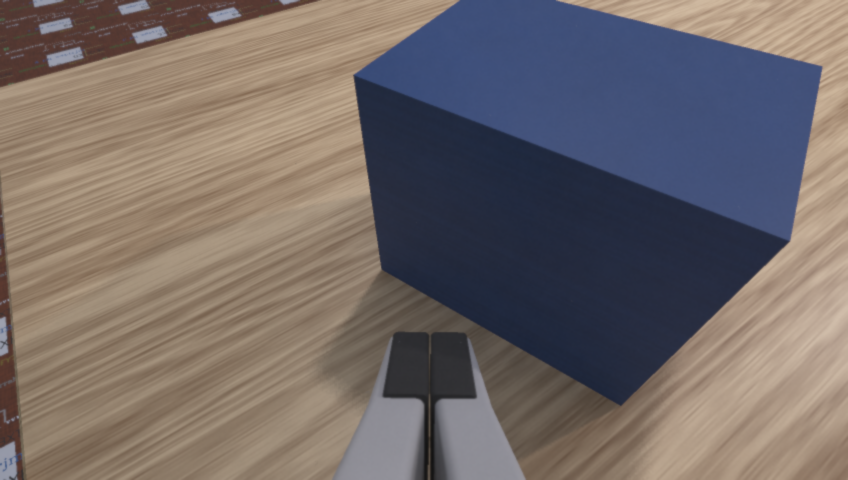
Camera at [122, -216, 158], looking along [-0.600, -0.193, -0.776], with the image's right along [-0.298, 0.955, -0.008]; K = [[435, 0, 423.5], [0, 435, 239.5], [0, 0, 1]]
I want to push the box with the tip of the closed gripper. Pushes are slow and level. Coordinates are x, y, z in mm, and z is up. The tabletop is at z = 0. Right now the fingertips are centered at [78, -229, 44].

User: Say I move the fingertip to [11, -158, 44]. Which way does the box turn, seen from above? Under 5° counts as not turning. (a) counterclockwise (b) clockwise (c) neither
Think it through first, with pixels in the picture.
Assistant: The push goes from [429, 375] to [694, 247].
In the picture, it goes mostly right.
The center of mass is at [551, 191]. Projected to the push's height, it's at [550, 195].
The push's line passes below the center of mass.
Pushing right, below the center of mass, turns it counterclockwise.
Answer: a
